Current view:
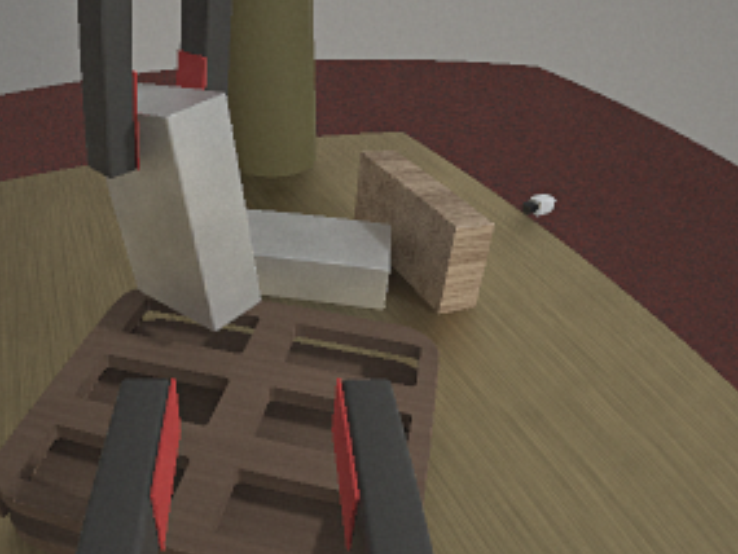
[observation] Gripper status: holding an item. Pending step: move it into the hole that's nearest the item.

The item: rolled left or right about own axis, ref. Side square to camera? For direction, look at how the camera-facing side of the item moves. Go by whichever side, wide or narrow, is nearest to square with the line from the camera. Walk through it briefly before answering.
Across its tip, its midline runs from (173, 309) to (219, 279)
Square to the camera, that would run from (166, 301) to (226, 287)
So it's rolled about 32° right
Final answer: right

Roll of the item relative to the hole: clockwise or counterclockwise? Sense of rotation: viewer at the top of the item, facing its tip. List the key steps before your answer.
Across its tip, its midline runs from (173, 309) to (219, 279)
Matched to the hole, that would run from (185, 312) to (207, 277)
So it's rolled about 30° clockwise
Final answer: clockwise

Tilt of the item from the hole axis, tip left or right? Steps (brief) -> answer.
Tip at (196, 294)
50 mm back along its center line: (171, 188)
If it were straight, that would be at (191, 185)
The difference has a component of 20.1 px left
At about 2.62 px/mm, that's 20.1 / 2.62 = 7.7 mm
Its top leans asin(7.7 / 50) = 9° that way, so its tip points right
Final answer: right
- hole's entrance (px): (191, 324)
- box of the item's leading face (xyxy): [136, 262, 262, 332]
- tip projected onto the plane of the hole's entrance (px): (198, 323)
